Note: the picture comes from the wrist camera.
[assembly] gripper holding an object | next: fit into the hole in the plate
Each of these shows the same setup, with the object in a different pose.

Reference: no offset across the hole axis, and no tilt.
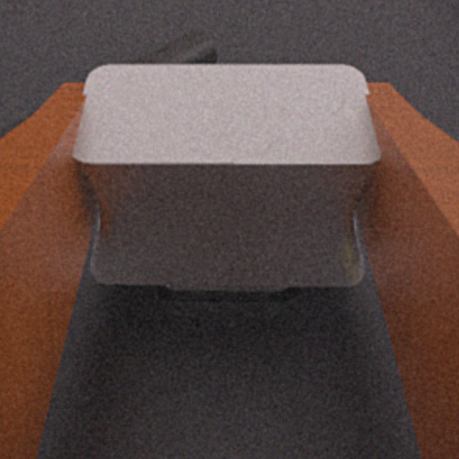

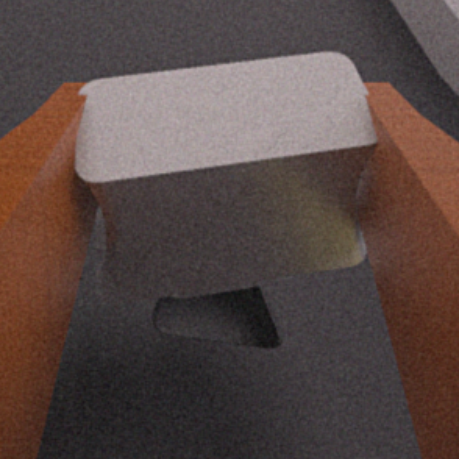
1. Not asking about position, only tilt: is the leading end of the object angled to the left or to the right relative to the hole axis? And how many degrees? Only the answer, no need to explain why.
11 degrees right

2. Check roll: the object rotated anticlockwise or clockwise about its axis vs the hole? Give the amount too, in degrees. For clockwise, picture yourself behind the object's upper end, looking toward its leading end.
9 degrees anticlockwise

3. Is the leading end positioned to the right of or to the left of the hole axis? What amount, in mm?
0.5 mm left
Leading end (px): (227, 256)

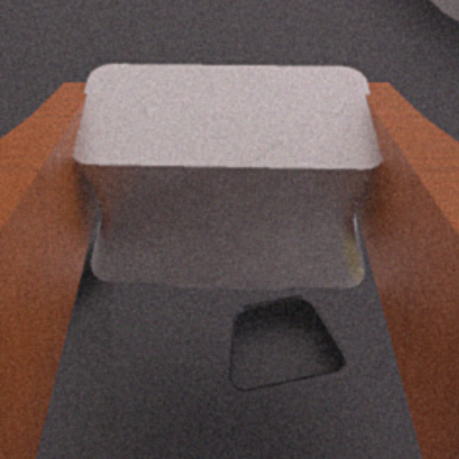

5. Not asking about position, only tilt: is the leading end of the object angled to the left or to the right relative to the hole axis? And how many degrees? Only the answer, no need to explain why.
1 degree right

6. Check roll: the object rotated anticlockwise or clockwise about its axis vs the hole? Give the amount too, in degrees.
12 degrees clockwise

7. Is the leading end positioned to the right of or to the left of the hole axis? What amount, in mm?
8.6 mm left
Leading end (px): (227, 254)

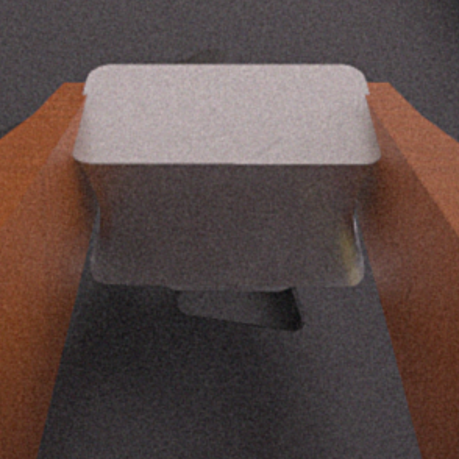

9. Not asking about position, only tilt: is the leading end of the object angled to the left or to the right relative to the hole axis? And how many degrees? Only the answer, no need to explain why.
10 degrees right

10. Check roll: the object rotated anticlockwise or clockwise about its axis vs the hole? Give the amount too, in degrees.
2 degrees anticlockwise

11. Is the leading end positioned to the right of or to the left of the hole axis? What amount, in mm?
2.7 mm left
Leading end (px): (226, 256)

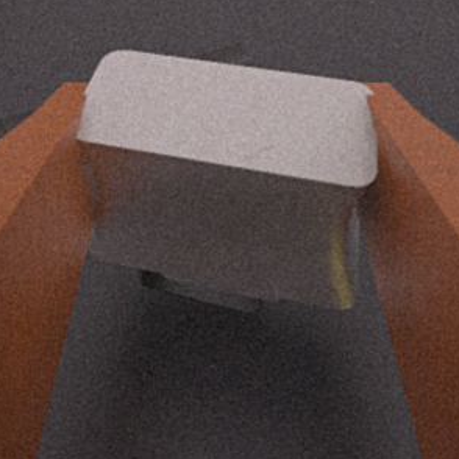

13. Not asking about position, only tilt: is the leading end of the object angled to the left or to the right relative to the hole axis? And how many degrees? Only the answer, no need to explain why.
0 degrees

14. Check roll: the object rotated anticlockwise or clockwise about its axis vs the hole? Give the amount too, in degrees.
3 degrees anticlockwise

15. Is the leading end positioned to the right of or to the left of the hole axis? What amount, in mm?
2.7 mm right
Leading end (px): (225, 256)

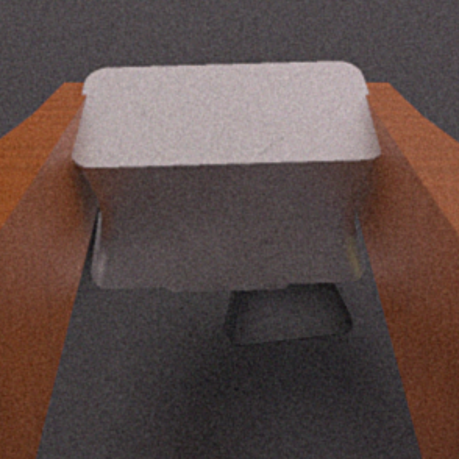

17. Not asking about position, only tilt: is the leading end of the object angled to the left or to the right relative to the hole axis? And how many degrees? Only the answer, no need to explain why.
9 degrees left

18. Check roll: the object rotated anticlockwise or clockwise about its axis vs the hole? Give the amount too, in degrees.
0 degrees

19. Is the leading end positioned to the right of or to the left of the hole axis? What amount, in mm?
6.6 mm left
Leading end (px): (226, 256)

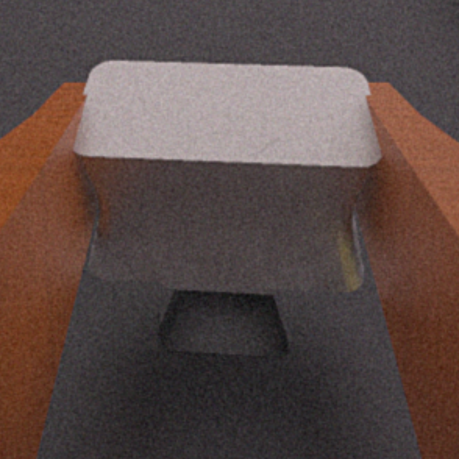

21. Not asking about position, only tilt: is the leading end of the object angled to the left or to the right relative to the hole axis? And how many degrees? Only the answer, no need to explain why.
0 degrees

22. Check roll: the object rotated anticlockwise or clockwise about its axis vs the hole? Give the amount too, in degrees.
0 degrees

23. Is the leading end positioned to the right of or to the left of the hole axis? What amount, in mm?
0.2 mm right
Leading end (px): (226, 258)

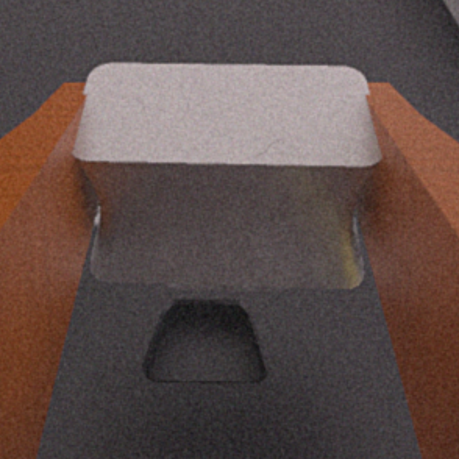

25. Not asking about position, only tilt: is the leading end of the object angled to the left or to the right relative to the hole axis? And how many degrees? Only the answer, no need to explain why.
0 degrees

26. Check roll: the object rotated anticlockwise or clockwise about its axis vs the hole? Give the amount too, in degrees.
1 degree clockwise

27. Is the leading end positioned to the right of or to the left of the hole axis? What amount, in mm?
3.2 mm right
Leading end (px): (226, 256)
